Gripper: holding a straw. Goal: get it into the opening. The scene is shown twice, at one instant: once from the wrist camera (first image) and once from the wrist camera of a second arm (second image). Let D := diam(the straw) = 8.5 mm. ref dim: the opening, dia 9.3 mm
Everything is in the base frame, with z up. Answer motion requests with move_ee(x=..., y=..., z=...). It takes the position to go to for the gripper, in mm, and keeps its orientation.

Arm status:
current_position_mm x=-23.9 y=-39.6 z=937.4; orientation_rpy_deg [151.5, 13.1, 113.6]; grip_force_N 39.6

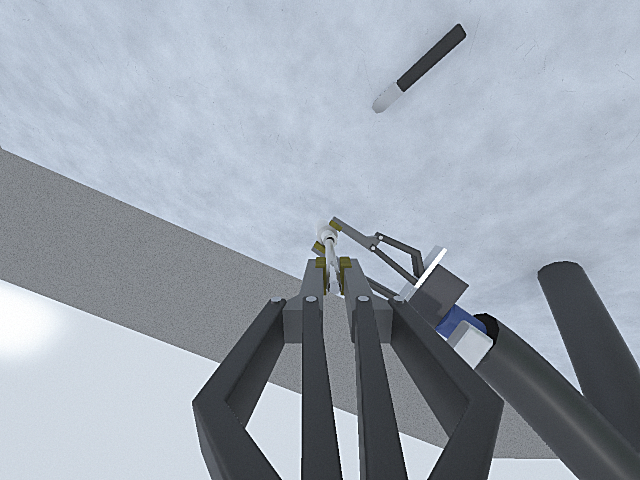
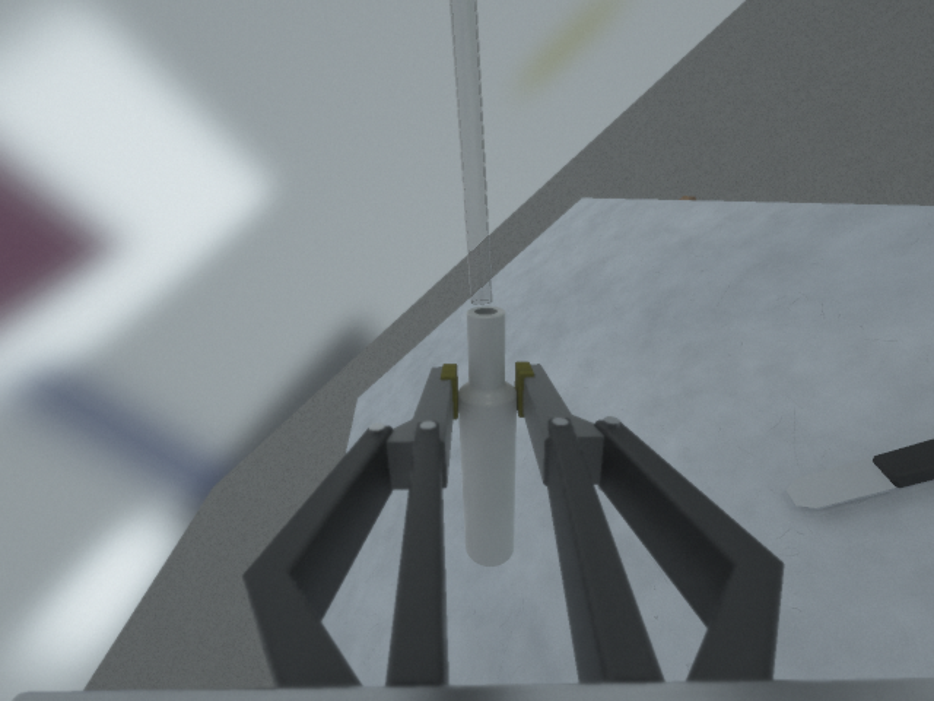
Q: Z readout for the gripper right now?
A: 937.4
